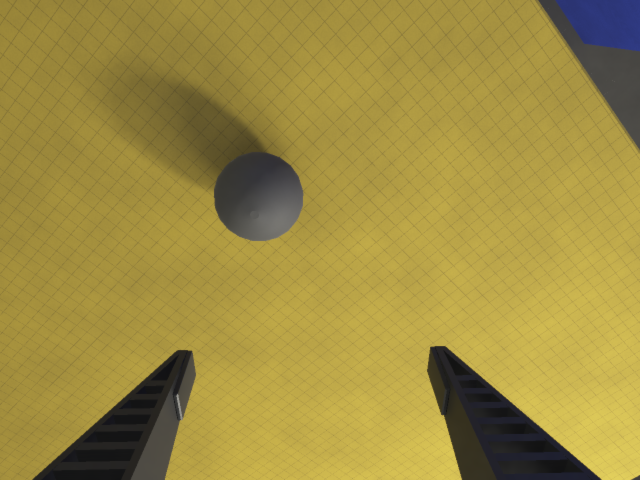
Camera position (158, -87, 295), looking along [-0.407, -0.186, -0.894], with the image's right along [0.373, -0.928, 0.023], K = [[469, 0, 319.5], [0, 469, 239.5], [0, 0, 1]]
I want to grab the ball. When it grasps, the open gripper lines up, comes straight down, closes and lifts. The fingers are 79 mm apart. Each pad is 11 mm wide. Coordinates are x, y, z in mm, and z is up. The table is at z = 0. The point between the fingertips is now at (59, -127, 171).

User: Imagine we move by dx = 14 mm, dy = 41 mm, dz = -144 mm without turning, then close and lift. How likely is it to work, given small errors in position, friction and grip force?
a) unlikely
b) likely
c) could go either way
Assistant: a

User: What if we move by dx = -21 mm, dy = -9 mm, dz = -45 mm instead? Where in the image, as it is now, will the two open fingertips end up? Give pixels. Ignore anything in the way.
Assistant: (225, 333) and (402, 330)

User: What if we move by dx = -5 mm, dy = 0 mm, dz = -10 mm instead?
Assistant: (196, 354) and (415, 350)

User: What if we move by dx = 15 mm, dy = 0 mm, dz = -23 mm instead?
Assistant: (219, 289) and (432, 286)

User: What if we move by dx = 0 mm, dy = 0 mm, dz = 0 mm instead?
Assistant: (194, 361) and (428, 357)

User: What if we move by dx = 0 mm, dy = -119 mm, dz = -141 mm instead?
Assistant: (419, 265) and (539, 264)

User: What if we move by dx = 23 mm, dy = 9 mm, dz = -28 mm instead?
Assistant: (204, 258) and (419, 256)

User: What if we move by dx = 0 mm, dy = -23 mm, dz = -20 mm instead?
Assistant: (264, 344) and (469, 341)
